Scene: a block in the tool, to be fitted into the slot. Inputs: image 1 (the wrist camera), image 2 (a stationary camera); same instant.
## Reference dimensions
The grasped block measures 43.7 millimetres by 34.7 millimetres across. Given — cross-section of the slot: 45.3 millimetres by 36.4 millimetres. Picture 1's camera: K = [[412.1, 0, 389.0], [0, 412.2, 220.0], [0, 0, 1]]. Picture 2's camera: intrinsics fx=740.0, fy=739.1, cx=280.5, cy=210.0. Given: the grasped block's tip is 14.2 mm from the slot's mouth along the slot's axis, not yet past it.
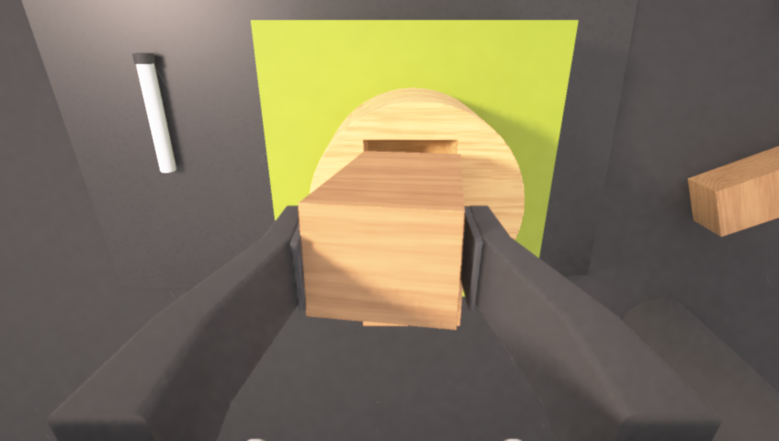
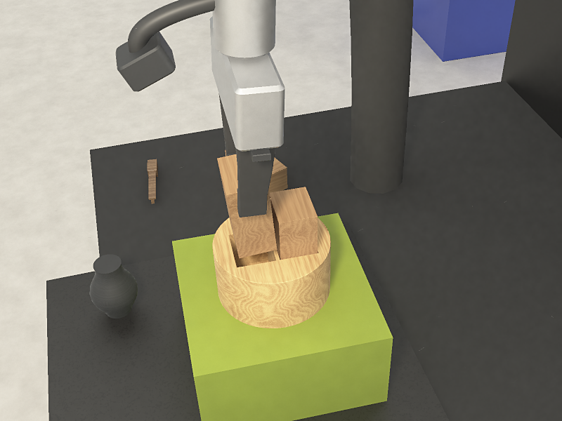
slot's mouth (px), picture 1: (409, 176)
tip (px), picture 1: (410, 189)
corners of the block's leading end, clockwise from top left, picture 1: (364, 150), (460, 153), (456, 227), (365, 222)
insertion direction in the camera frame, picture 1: [0.00, -0.40, 0.92]
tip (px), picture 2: (253, 235)
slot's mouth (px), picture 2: (251, 247)
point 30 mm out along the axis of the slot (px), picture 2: (249, 222)
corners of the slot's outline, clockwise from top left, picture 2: (228, 235), (266, 228), (276, 260), (236, 267)
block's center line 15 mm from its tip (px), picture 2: (251, 225)
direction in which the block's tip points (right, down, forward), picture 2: [0.08, 0.65, 0.76]
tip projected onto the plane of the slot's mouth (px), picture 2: (254, 247)
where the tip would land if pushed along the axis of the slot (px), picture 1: (409, 180)
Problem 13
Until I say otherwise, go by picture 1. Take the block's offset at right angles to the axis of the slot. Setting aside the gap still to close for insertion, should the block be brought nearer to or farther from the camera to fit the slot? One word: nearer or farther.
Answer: nearer
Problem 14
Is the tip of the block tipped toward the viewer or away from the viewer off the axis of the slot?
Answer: away
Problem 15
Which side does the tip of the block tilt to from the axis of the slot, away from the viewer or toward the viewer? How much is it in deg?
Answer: 6 degrees away
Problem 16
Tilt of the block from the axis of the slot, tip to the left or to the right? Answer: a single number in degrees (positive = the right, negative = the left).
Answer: +8
